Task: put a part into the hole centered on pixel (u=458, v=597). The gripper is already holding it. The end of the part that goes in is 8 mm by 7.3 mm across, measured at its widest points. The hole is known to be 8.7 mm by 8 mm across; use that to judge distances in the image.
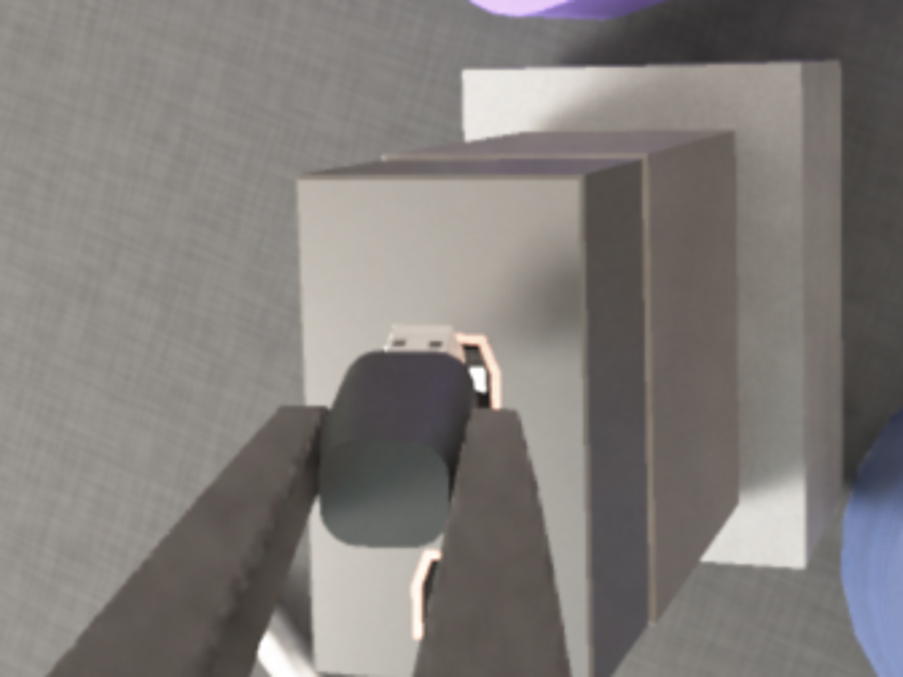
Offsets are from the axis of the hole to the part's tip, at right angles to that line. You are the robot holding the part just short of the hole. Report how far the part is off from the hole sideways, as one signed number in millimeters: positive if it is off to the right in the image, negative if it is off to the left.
-0.6 mm

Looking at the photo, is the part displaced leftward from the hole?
Yes

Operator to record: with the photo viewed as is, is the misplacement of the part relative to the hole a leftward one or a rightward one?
Leftward

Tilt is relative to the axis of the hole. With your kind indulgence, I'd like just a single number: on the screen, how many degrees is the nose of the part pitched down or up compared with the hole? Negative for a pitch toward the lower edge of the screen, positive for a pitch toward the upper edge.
+10°

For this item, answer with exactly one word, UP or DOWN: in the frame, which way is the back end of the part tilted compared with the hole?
DOWN

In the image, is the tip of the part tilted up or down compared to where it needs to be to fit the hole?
up

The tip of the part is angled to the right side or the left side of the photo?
It is angled to the left side.

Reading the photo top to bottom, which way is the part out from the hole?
Toward the top
